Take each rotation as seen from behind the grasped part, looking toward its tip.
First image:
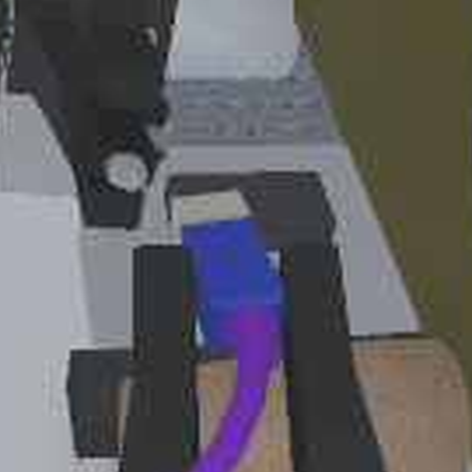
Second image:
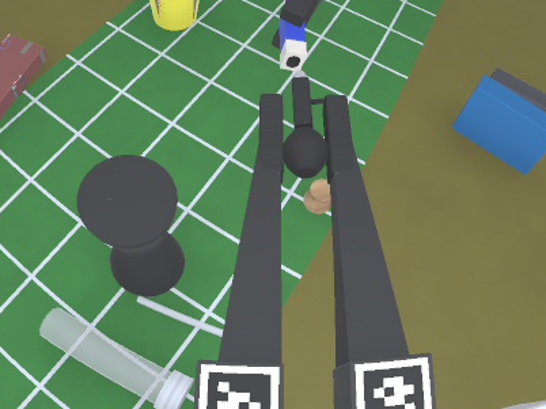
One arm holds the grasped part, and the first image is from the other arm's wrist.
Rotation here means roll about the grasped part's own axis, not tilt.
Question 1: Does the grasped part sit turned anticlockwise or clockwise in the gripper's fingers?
anticlockwise

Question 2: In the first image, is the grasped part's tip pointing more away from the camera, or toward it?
toward

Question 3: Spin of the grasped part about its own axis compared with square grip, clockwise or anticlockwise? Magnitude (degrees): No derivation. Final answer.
9° anticlockwise
